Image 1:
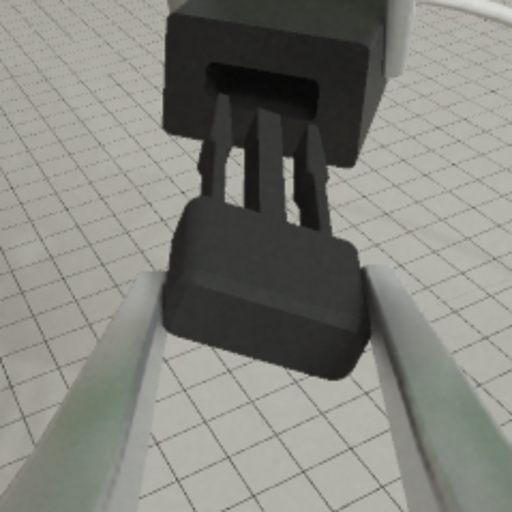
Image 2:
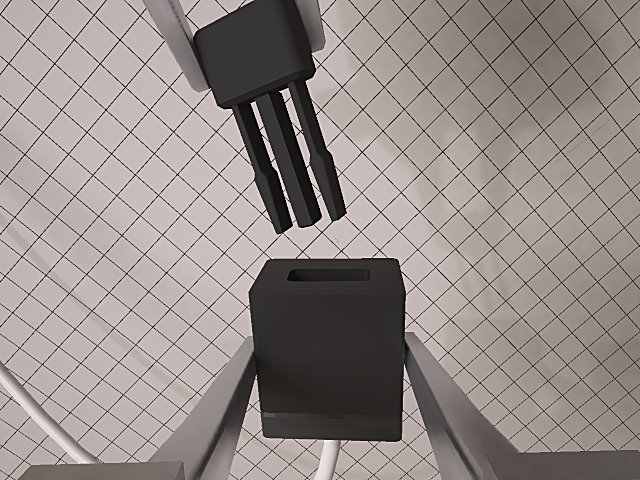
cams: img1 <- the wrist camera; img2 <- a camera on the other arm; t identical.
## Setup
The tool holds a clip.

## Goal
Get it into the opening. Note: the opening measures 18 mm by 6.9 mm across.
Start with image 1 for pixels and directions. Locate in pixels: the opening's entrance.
(260, 91)
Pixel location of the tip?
(262, 126)
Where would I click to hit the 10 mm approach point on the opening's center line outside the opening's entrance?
(242, 116)
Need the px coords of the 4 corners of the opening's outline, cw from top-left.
(206, 60), (320, 80), (316, 122), (204, 101)
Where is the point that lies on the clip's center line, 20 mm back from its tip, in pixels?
(264, 205)
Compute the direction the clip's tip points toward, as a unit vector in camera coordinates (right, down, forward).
[-0.01, -0.42, 0.91]
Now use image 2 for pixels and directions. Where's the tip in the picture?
(311, 223)
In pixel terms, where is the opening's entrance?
(329, 274)
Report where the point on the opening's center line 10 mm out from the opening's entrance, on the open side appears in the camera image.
(327, 231)
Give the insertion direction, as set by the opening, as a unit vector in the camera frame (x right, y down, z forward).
[0.03, 0.95, 0.32]
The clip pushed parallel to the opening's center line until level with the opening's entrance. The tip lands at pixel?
(313, 274)
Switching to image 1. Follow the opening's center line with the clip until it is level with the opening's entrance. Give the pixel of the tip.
(282, 95)
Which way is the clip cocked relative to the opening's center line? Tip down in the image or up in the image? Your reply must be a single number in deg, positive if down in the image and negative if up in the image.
-5
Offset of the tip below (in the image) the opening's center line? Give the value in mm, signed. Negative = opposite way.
+0.4
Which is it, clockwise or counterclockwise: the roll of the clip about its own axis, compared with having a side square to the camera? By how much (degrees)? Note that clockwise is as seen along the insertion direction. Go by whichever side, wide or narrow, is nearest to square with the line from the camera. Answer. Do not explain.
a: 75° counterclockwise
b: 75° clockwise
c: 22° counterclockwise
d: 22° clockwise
d
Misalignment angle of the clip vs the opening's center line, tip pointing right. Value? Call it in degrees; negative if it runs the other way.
-16
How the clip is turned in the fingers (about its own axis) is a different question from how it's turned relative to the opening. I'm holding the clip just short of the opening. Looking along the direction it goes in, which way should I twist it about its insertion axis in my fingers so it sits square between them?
Counterclockwise
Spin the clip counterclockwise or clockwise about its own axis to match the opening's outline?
Counterclockwise
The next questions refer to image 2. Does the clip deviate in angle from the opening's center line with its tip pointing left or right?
Right
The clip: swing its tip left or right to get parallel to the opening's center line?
Left
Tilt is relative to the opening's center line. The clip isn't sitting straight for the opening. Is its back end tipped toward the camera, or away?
Away
